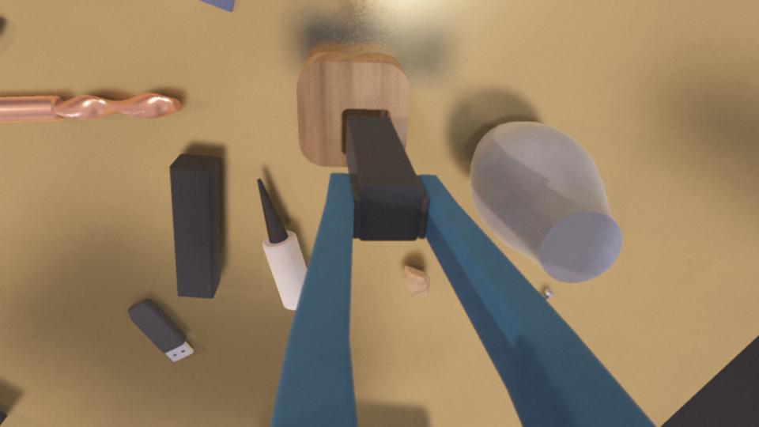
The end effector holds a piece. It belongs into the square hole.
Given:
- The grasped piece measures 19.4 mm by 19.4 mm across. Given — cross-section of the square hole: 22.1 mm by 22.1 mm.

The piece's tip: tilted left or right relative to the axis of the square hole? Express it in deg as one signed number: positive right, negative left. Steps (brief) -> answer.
Tip at (368, 137)
50 mm back along its center line: (381, 182)
If it were straight, that would be at (372, 182)
The difference has a component of 8.7 px right
At about 2.79 px/mm, that's 8.7 / 2.79 = 3.1 mm
Its back end leans asin(3.1 / 50) = 4° that way, so its tip points left
=> -4
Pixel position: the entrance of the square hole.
(366, 133)
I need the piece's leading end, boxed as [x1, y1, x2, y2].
[345, 115, 391, 158]
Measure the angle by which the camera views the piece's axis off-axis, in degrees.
19
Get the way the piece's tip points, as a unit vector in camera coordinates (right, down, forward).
[-0.11, -0.45, 0.88]
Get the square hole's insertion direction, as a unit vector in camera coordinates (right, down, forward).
[-0.05, -0.46, 0.89]
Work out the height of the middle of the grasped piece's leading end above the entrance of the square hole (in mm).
8.7
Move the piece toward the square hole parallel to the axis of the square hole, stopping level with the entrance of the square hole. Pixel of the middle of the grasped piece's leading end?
(367, 131)
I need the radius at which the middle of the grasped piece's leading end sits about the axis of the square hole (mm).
1.1
